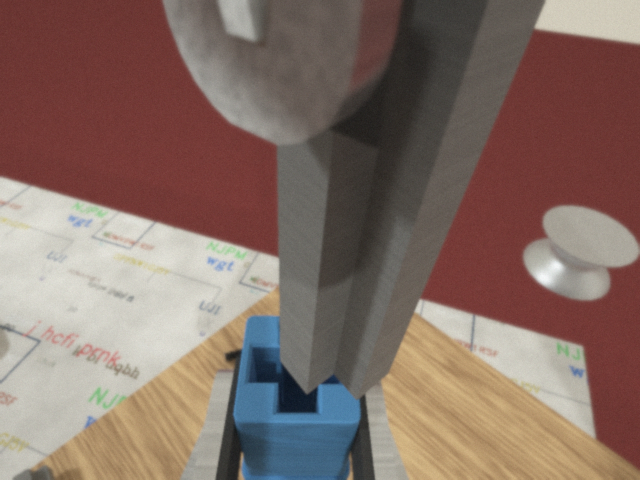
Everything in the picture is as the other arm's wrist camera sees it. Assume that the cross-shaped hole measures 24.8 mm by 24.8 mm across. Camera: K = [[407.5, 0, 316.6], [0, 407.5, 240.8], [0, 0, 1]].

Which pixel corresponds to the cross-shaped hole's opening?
(298, 363)
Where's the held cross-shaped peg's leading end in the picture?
(335, 348)
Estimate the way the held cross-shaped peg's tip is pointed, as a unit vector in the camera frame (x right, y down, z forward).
[-0.06, 0.68, 0.73]
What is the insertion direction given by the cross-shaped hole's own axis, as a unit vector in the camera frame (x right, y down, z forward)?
[-0.04, 0.72, 0.69]
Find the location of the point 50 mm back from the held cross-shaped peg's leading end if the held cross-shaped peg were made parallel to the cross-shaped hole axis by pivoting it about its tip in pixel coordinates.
(360, 165)
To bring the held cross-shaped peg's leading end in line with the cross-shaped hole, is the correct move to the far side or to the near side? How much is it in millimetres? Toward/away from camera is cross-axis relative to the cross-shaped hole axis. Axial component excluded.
Far side, 2.5 mm
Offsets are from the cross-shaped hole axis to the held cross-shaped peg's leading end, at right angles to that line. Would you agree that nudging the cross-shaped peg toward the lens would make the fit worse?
Yes
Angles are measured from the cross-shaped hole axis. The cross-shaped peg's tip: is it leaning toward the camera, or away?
away
